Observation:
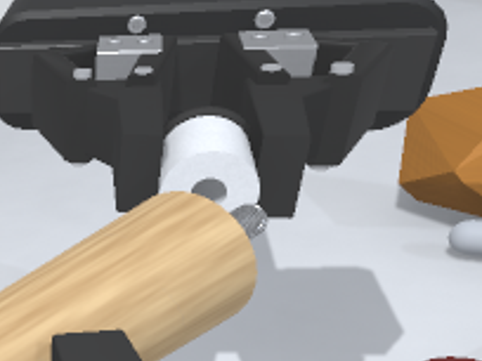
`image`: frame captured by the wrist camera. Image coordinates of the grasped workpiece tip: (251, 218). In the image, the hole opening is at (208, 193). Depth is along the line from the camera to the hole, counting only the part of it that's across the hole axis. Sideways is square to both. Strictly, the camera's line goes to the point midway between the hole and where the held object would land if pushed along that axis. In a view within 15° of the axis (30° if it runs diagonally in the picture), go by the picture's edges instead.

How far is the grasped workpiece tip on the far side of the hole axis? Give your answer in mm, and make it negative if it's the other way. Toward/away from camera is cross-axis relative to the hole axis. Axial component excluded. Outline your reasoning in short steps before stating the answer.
Leading end at (251, 218), hole at (208, 193)
Gap along the axis ≈ 26.2 mm
Pushed straight in, it lands at (238, 159)
Its miss has a component of 27.3 px to the near side
Scale that way ≈ 4.3 px/mm
Offset = 27.3 / 4.3 = 6.3 mm
=> -6.3
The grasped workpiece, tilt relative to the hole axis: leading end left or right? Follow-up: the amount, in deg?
33 degrees right
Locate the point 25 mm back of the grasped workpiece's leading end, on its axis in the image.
(167, 270)
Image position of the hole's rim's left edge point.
(190, 196)
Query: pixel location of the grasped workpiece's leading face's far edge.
(252, 233)
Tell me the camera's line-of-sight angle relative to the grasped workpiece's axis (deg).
35
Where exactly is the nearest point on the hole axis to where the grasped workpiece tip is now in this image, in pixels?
(217, 255)
